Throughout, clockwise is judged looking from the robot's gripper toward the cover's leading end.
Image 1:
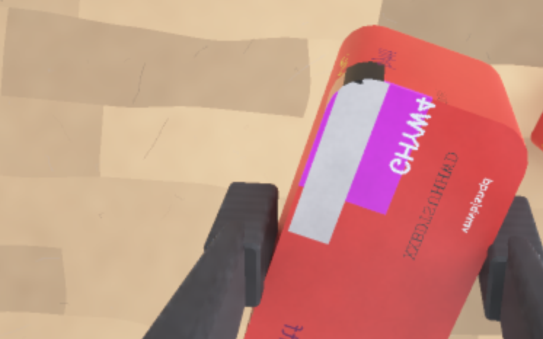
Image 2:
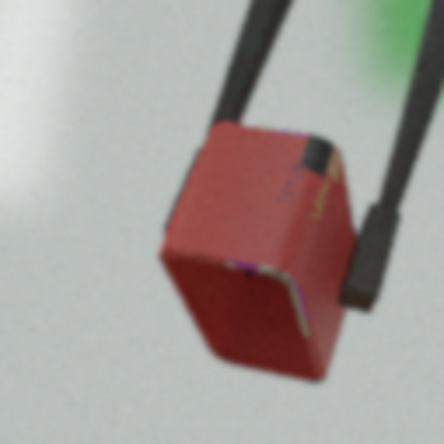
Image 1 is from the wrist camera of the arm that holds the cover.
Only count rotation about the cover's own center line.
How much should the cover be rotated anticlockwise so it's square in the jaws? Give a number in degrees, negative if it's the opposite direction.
17

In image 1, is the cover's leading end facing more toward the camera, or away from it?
Away
